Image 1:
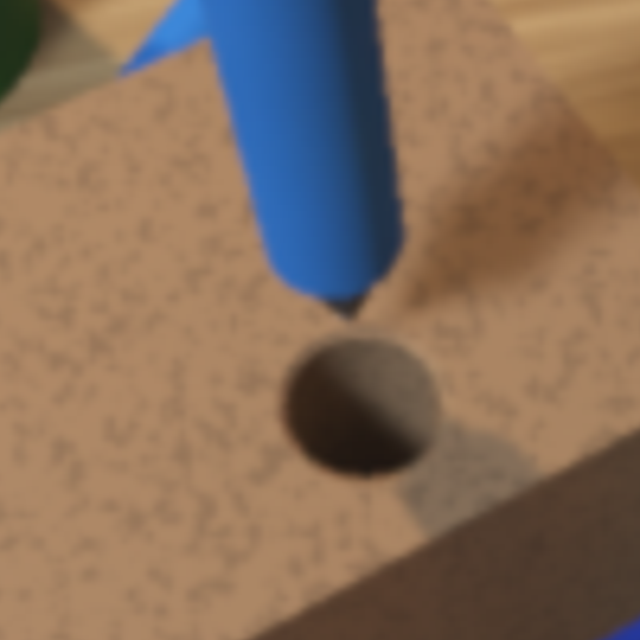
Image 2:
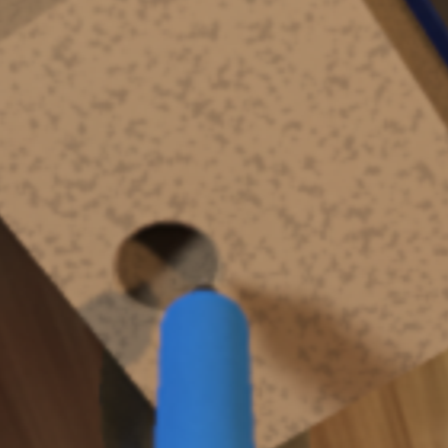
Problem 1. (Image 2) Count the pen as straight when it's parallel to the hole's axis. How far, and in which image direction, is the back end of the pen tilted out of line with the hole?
2.9° to the left
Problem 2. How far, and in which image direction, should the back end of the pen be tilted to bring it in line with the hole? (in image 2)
2.9° to the right
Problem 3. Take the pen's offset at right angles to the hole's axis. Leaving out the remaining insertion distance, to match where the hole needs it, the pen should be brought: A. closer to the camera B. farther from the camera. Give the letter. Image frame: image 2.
B
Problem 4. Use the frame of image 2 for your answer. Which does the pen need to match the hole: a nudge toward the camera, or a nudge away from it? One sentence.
It needs a nudge away from the camera.
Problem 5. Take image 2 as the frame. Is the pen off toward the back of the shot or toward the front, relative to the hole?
Toward the front
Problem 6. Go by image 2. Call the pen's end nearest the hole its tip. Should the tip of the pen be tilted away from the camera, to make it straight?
No
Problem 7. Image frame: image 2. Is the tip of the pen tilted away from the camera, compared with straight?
Yes
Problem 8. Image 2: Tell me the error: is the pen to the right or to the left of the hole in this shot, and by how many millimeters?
To the right, 4.0 millimeters
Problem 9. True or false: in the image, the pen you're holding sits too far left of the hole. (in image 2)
False
